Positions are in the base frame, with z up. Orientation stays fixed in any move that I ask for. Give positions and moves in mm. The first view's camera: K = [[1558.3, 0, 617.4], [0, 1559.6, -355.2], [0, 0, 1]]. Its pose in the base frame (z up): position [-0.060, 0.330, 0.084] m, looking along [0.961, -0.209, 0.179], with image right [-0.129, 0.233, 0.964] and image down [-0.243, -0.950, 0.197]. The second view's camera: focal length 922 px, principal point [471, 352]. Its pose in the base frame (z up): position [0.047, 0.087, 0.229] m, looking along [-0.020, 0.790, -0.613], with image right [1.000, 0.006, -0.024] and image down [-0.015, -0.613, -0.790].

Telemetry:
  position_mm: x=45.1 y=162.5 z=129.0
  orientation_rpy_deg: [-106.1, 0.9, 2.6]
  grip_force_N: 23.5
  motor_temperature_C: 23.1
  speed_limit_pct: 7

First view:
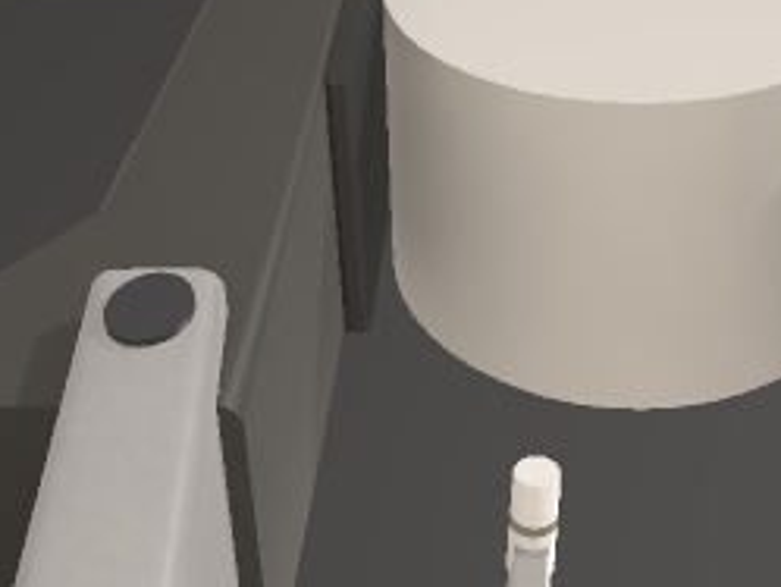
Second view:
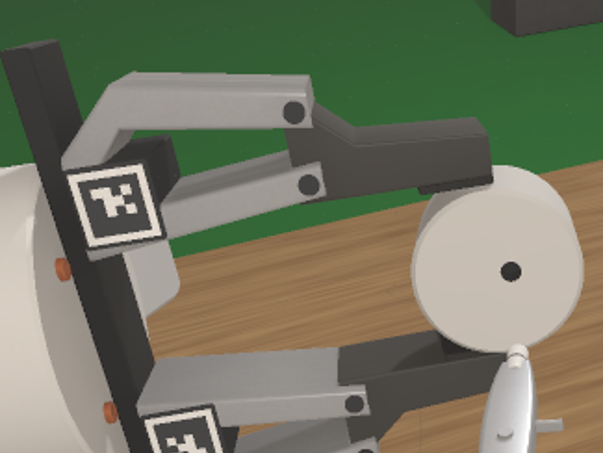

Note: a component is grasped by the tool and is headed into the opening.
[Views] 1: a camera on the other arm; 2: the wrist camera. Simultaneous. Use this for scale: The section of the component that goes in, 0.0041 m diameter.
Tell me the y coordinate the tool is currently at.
162.5 mm
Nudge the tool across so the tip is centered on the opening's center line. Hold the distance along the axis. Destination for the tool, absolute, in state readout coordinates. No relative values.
x=44.3 y=164.6 z=137.5
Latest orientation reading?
[-106.1, 0.9, 2.6]
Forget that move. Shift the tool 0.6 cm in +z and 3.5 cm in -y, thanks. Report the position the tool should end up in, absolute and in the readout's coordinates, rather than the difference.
x=45.1 y=127.5 z=135.0
